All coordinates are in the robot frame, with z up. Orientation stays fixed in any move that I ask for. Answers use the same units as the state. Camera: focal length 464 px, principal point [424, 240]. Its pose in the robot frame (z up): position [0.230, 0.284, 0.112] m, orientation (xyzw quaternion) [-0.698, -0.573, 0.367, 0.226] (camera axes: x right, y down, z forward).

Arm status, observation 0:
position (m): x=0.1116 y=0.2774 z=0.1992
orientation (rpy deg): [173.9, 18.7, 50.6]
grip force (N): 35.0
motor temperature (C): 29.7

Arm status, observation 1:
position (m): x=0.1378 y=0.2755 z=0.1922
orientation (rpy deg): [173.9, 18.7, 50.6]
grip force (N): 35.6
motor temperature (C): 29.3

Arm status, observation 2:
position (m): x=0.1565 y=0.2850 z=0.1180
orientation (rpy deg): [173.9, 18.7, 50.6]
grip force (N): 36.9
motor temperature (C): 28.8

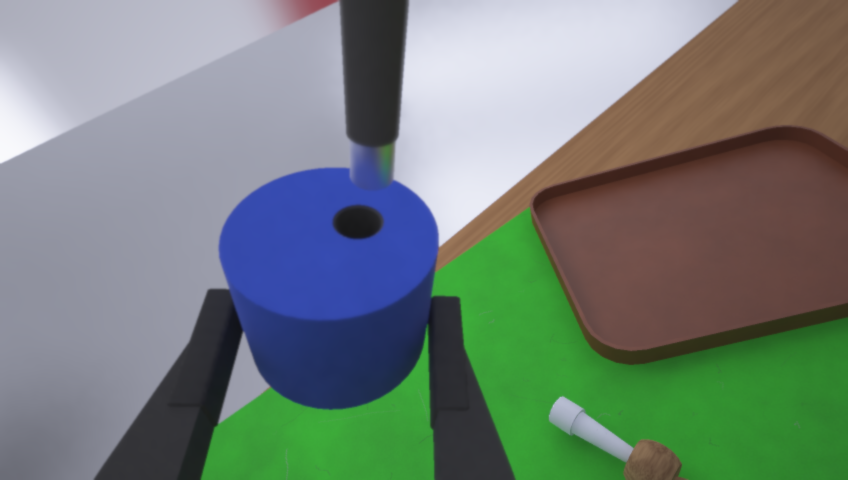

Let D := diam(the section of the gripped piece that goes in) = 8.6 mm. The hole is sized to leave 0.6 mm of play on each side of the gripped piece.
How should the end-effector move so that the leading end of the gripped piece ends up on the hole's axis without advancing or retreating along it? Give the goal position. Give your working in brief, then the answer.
Now at x=0.1565 y=0.2850 z=0.1180
Move by x=0.0012 y=-0.0028 z=0.0008
x: 0.1565 + 0.0012 = 0.1577
y: 0.2850 - 0.0028 = 0.2822
z: 0.1180 + 0.0008 = 0.1188
=> x=0.1577 y=0.2822 z=0.1188

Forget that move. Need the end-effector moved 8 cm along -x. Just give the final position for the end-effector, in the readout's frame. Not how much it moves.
x=0.0765 y=0.2850 z=0.1180

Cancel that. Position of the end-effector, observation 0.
x=0.1116 y=0.2774 z=0.1992
